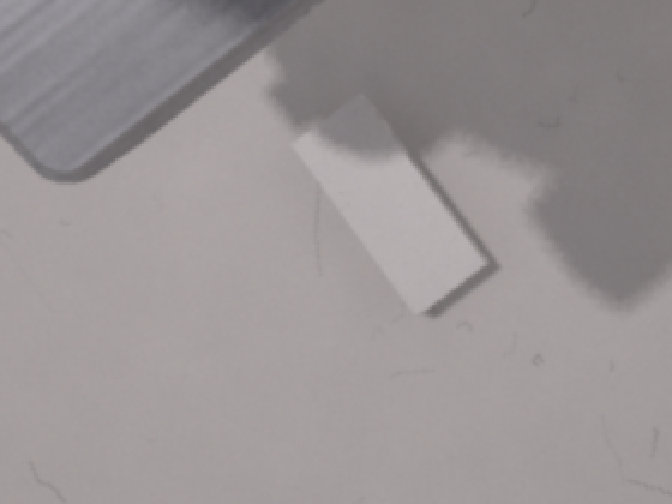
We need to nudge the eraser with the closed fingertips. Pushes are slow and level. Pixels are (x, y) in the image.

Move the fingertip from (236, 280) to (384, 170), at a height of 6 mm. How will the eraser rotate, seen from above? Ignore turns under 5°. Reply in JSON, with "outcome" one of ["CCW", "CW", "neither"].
{"outcome": "CW"}
